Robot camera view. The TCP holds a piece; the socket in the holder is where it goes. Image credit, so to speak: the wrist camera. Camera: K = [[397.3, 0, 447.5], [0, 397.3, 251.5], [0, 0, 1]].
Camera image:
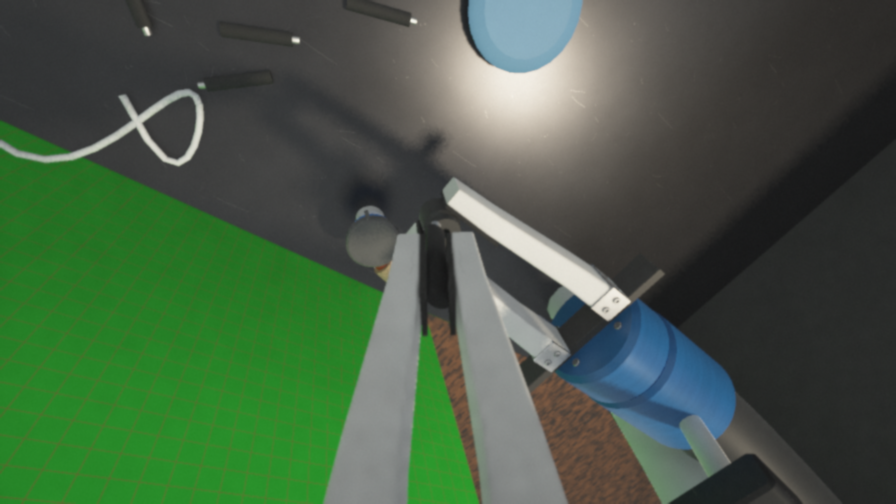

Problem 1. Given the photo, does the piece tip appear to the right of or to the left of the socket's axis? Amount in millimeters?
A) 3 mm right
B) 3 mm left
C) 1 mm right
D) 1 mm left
B

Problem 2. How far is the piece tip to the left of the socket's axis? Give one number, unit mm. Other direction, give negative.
+3

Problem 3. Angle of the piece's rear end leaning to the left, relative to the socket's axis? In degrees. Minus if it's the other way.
+11

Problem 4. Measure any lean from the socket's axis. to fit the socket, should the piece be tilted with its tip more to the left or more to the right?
left

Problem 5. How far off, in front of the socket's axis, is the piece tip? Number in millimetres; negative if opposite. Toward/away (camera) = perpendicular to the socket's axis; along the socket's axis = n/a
+7

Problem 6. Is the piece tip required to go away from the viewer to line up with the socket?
Yes

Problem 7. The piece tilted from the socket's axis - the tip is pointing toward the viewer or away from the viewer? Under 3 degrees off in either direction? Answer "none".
none

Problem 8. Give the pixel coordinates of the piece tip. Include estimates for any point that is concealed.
(435, 225)

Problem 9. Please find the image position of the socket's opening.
(445, 233)

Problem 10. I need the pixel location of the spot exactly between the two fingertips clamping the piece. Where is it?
(436, 254)

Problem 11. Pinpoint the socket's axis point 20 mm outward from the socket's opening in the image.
(454, 254)

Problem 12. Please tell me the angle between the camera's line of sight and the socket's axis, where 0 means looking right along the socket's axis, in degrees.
31

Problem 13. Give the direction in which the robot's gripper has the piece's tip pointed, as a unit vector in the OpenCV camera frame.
[-0.04, -0.60, 0.80]

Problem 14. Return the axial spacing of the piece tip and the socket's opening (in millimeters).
1

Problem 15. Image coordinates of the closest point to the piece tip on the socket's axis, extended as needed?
(445, 234)

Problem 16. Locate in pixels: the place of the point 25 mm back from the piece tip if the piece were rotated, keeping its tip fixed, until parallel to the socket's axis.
(446, 251)

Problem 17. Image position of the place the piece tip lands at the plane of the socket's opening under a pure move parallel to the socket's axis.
(434, 224)

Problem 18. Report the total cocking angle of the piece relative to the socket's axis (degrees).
11
